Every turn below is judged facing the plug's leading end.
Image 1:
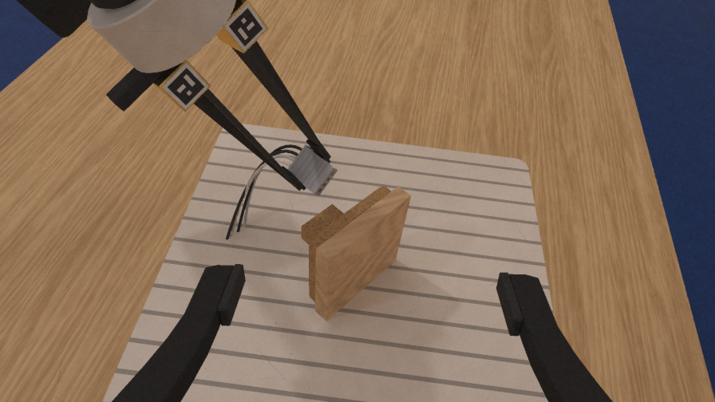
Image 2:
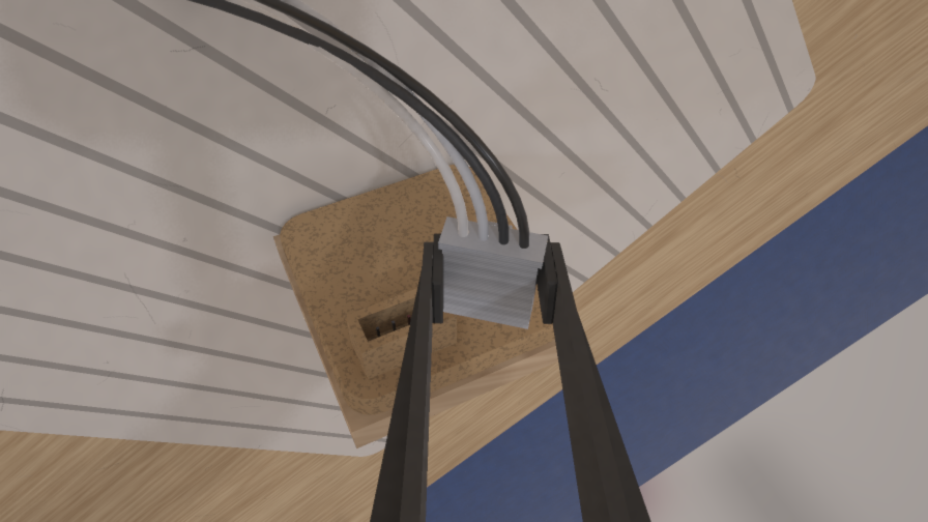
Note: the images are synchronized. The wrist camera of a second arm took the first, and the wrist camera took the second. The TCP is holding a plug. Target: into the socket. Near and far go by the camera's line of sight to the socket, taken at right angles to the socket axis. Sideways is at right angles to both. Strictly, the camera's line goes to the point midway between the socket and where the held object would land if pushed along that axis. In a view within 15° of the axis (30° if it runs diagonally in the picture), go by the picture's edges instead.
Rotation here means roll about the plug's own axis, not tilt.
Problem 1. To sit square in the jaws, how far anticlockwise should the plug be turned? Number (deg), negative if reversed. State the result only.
-14
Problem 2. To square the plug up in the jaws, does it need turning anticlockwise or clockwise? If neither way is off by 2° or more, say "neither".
clockwise
